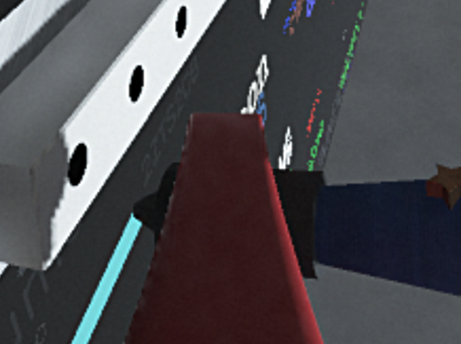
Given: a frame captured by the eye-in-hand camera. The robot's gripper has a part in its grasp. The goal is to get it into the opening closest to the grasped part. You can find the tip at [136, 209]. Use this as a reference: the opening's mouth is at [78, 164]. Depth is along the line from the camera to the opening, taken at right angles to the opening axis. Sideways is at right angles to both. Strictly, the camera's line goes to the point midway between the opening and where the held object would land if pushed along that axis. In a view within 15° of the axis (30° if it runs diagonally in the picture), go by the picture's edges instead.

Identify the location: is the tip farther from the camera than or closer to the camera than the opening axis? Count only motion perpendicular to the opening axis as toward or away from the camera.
closer

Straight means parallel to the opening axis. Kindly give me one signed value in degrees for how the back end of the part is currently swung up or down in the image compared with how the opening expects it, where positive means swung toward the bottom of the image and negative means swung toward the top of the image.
-5°

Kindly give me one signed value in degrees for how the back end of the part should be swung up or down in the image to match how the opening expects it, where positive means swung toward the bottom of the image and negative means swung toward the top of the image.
+5°

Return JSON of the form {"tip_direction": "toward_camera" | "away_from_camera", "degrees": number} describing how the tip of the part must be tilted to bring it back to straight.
{"tip_direction": "toward_camera", "degrees": 3}

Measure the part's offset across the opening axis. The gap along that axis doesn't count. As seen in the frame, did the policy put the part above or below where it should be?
Below

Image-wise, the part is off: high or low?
Low

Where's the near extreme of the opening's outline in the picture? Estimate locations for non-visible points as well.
[69, 162]

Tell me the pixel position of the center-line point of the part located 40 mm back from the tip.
[408, 231]

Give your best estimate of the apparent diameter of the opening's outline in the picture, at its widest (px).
46 px

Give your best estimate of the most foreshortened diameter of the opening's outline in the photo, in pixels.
18 px

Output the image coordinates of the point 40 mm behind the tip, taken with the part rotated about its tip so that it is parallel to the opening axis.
[408, 259]

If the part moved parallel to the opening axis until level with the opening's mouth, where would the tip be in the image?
[65, 196]

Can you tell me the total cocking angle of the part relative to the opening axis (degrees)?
6 degrees

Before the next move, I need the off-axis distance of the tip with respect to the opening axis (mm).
5.2 mm
